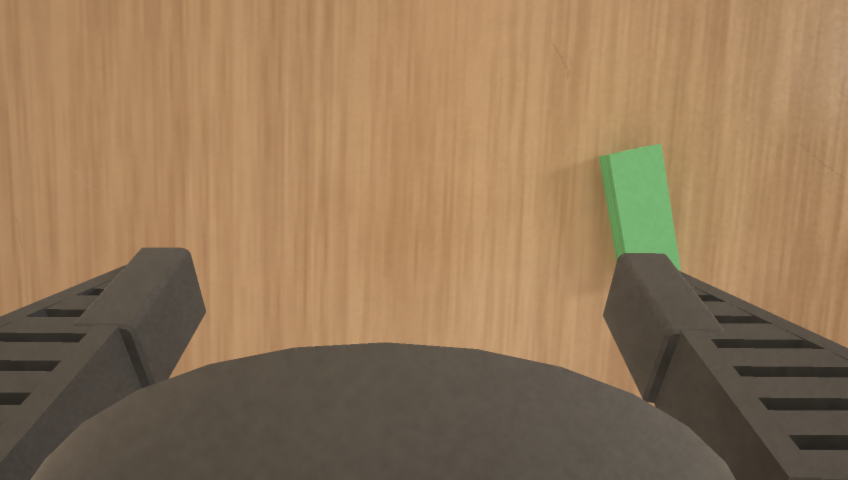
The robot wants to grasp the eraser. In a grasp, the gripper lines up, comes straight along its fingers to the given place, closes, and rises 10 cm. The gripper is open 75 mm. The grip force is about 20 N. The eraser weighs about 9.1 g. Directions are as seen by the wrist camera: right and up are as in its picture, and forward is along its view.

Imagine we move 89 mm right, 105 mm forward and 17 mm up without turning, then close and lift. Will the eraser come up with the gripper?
Yes.
